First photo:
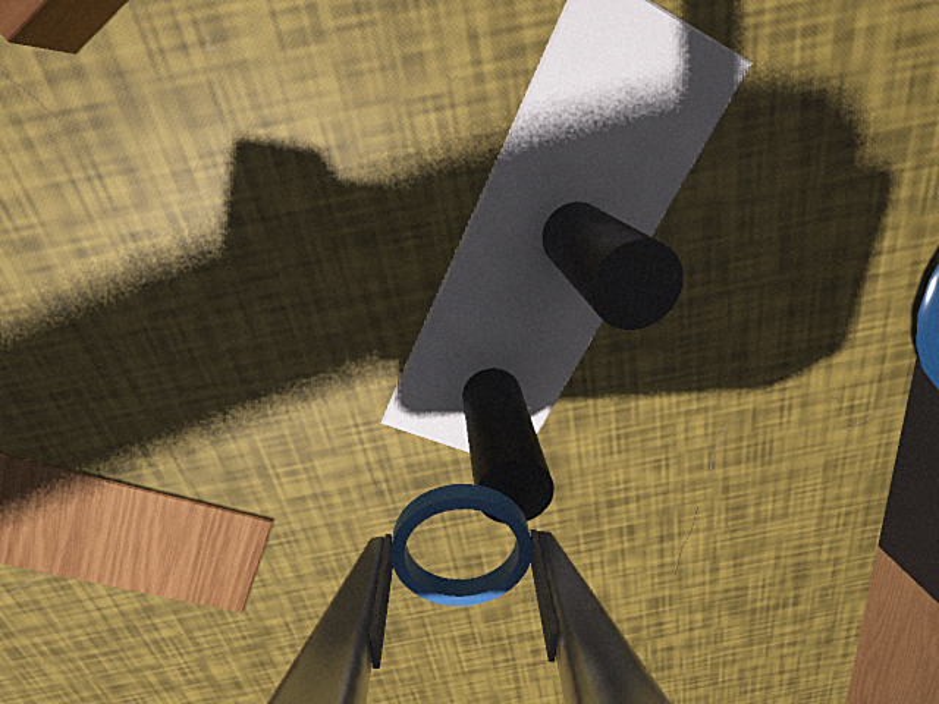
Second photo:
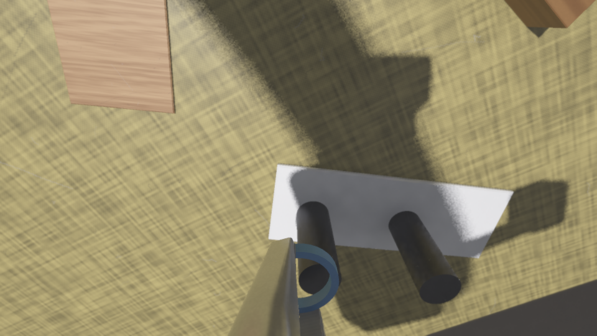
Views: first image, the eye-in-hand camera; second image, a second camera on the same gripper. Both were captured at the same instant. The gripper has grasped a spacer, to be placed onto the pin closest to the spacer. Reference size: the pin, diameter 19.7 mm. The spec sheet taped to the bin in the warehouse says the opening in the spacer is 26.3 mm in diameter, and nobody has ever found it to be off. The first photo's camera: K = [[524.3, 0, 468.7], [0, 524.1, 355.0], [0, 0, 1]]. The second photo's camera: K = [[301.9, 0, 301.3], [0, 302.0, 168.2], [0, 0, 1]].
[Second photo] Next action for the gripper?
Swing the spacer's back end 2° farther from the camera, pivoting on its leading end. Move the spacer 9.3 mm right and 12.2 mm farther from the camera. Then guide it straight on.

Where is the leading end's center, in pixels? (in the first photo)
[461, 538]

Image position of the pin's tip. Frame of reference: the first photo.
[515, 493]

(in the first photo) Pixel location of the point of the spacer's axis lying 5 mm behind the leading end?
[461, 554]

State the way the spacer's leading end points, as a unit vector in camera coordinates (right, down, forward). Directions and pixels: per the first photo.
[-0.04, -0.40, 0.91]

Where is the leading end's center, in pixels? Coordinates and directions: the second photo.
[298, 274]

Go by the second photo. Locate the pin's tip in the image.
[320, 280]

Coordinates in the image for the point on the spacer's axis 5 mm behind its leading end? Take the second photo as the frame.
[298, 283]

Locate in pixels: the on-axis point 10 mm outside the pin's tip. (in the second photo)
[322, 298]

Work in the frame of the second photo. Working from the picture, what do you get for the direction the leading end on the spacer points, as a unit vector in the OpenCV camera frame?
[-0.04, -0.41, 0.91]

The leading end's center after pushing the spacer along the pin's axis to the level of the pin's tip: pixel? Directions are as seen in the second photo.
[297, 261]

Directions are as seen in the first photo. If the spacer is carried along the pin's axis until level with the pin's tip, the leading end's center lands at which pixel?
[459, 516]

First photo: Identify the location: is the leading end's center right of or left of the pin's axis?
Left

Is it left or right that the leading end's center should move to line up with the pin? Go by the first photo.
Right
